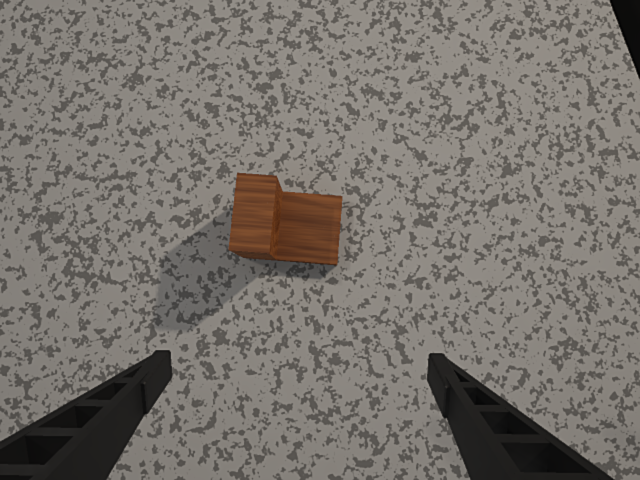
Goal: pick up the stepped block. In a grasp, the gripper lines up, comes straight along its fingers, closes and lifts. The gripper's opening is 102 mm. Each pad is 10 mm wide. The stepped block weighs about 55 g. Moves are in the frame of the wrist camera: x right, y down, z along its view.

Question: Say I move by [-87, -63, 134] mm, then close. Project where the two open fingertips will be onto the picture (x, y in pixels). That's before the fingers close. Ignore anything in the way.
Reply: [114, 220] and [257, 222]

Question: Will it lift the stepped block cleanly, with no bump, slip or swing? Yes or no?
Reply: No

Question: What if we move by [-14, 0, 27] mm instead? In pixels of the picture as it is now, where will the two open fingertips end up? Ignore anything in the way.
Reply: [162, 347] and [383, 350]
